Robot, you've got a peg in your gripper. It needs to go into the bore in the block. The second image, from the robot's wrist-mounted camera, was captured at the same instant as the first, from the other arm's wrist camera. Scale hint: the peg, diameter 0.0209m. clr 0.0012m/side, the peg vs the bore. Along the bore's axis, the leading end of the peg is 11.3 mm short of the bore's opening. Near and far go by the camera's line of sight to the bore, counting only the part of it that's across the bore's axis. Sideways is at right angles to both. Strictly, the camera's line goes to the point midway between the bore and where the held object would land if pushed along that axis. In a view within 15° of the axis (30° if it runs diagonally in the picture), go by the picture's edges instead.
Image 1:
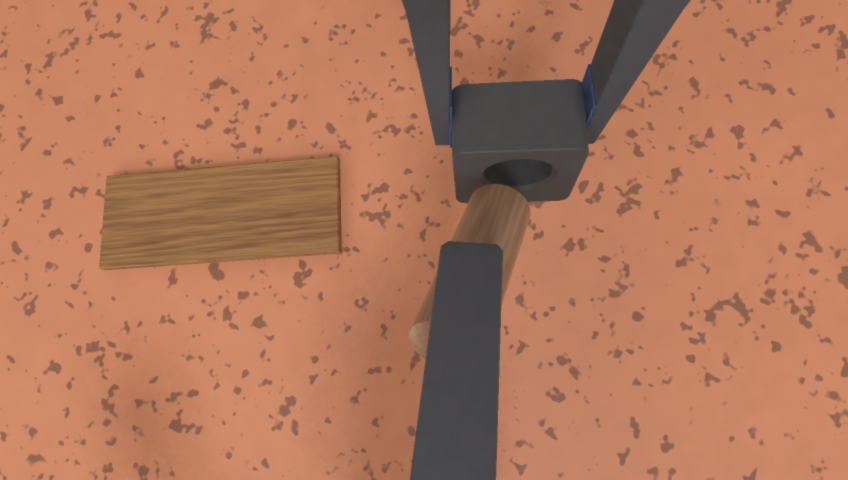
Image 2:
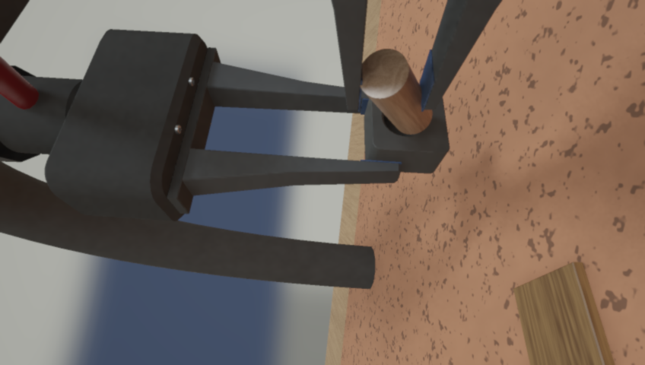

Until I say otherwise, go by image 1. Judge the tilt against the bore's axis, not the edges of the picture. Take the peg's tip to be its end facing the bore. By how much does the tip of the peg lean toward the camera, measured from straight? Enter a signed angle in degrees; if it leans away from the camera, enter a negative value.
-30°
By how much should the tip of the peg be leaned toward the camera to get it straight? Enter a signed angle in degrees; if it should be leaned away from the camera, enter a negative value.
30°
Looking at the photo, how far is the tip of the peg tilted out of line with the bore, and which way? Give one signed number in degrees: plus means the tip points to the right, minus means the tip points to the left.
15°
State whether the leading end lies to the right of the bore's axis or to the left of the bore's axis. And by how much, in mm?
7 mm left
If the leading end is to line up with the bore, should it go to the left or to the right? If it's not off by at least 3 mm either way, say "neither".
Right
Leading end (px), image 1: [499, 209]
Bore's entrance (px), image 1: [517, 176]
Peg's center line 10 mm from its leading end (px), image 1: [492, 228]
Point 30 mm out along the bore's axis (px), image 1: [522, 261]
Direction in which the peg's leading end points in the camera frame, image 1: [0.34, -0.67, 0.67]
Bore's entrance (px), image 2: [404, 117]
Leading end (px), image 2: [412, 115]
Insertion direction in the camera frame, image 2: [-0.07, 0.45, 0.89]
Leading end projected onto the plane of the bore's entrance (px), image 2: [406, 127]
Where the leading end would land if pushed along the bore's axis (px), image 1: [498, 177]
